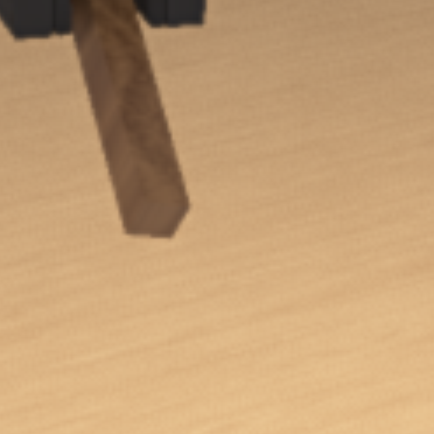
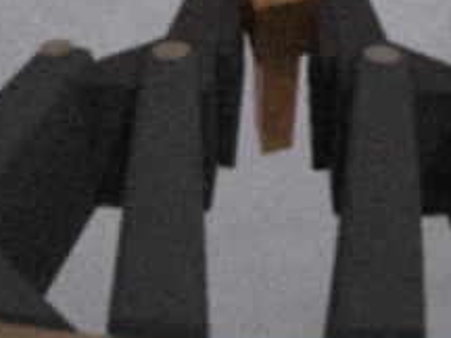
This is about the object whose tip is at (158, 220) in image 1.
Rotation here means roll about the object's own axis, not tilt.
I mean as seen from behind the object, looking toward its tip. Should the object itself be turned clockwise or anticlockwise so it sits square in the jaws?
Clockwise
